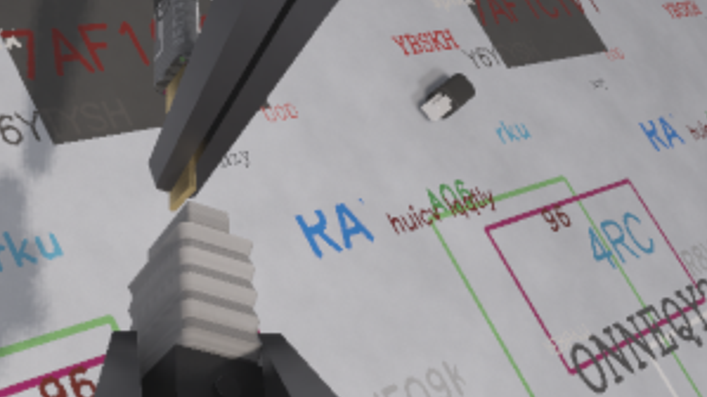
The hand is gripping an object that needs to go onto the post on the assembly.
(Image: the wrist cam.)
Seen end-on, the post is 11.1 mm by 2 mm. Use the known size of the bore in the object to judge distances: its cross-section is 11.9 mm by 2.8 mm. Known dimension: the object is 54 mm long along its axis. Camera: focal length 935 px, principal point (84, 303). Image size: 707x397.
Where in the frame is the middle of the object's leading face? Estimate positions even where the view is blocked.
(187, 231)
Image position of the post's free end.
(182, 199)
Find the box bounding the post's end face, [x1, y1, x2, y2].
[169, 186, 195, 211]
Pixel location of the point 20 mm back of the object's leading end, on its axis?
(190, 311)
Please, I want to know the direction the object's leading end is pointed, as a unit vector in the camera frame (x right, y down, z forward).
[0.03, -0.82, 0.57]
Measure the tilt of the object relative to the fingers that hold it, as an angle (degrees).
37.0
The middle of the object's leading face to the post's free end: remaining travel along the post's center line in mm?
27.1 mm
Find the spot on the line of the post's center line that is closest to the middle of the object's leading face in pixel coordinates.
(185, 292)
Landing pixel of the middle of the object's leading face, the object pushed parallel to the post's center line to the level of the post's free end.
(183, 133)
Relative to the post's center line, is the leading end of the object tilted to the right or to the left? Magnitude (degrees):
0.1° left
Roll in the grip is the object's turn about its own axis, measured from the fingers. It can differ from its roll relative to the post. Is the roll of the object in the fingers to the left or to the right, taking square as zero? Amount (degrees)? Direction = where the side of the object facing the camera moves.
23.9° right
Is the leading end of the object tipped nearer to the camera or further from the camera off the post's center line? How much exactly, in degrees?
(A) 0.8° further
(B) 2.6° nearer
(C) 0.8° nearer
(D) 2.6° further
D
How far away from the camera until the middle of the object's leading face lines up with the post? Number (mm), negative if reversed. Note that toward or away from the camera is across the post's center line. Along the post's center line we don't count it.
23.5
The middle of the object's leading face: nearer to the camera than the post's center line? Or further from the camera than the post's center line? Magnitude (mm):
23.5 mm nearer
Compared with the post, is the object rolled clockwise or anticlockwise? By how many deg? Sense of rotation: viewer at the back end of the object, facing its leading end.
2.1° anticlockwise
